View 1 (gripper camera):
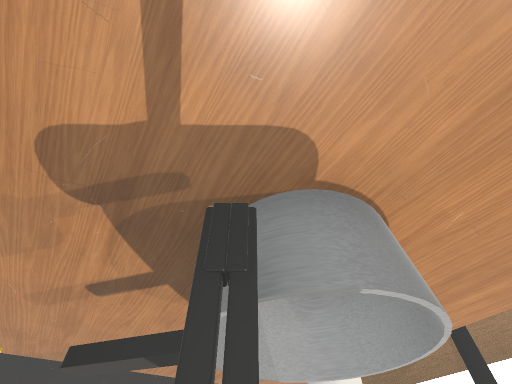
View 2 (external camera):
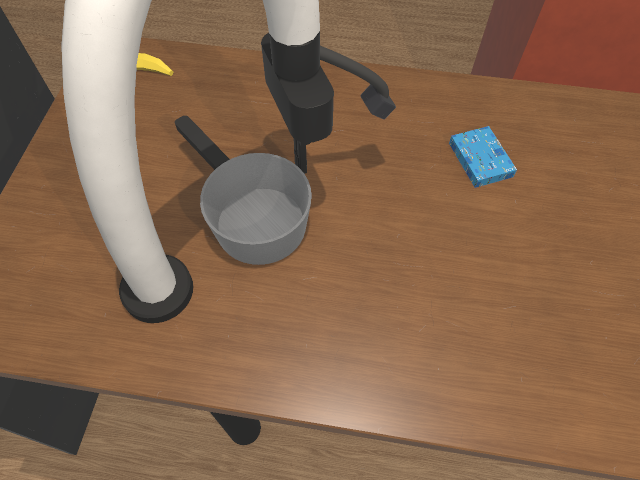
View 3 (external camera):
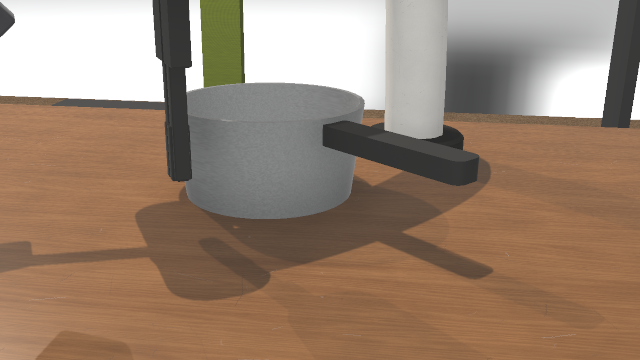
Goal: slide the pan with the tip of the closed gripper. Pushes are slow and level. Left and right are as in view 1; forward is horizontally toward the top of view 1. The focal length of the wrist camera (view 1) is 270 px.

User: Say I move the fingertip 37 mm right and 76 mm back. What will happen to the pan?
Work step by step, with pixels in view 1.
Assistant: The push goes from (231, 211) to (293, 290).
In view 1, it goes mostly down.
The center of mass is at (296, 283). Projected to the push's height, it's at (298, 292).
The push's line passes through the center of mass.
Pushing down, through the center of mass, slides it with almost no turn.
Answer: It slides along with almost no turn.
